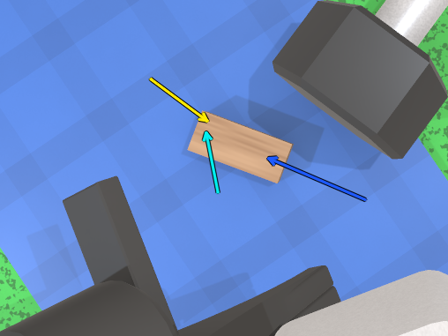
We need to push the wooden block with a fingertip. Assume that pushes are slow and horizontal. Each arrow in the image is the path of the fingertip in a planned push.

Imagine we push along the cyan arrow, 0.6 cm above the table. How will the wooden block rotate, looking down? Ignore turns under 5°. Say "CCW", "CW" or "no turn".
CW
